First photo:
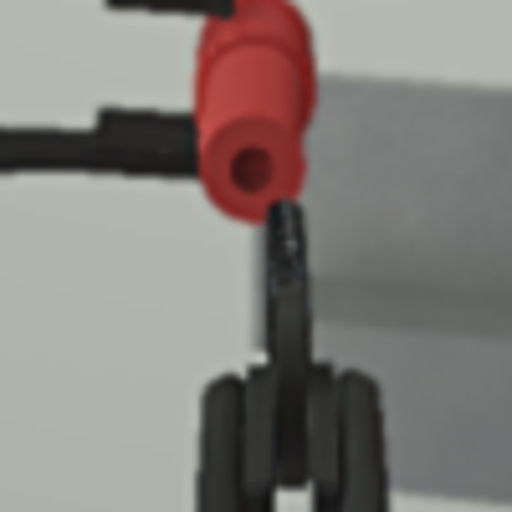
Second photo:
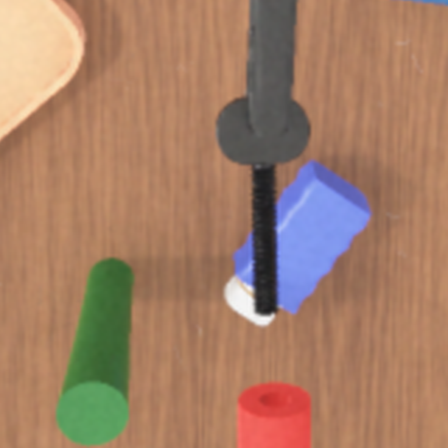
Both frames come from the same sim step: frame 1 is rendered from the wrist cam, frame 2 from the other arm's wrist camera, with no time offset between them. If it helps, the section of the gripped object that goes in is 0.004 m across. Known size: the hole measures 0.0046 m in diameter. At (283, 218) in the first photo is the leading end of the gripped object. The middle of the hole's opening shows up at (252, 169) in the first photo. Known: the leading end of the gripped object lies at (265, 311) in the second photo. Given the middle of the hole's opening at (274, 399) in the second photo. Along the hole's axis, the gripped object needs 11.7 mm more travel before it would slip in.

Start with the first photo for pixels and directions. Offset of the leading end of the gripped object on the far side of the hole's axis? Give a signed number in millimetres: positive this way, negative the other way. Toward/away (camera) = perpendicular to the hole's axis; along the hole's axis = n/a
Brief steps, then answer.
The first photo: leading end at (283, 218), hole at (252, 169)
The second photo: leading end at (265, 311), hole at (274, 399)
Let g be the gap along the axis, d the offset away from the first photo's camera, and s the offset to the right in the first photo
s ≈ 3.1 mm
In the first photo it looks 3.9 mm out along the axis: 0.42 g + 0.91 d - 0.02 s = 3.9
In the second photo it looks 11.8 mm out along the axis: 0.9 g + 0.03 d + 0.44 s = 11.8
Solving: g = 11.6 mm, d = -1.0 mm
Final answer: -1.0

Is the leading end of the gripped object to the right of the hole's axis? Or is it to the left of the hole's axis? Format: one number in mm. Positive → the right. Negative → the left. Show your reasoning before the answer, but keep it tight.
Leading end at (283, 218), hole at (252, 169)
Gap along the axis ≈ 11.7 mm
Pushed straight in, it lands at (283, 158)
Its miss has a component of 31.0 px to the right
Scale that way ≈ 10.14 px/mm
Offset = 31.0 / 10.14 = 3.1 mm
Final answer: 3.1

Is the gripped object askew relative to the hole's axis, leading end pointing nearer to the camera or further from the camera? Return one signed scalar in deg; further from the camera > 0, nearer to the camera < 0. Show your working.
If it were straight, the gripped object would be seen about 26° from end-on
It's seen about 25° from end-on
Its tail end leans 26 - 25 = 1° nearer to the camera, so its leading end points further from the camera
Final answer: 1
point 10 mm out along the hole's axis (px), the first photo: (250, 221)
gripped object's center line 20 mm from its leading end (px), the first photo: (288, 337)
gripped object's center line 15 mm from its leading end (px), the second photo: (264, 210)
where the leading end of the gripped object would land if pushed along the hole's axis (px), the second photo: (265, 389)

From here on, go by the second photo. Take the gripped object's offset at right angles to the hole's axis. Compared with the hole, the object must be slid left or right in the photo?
Right
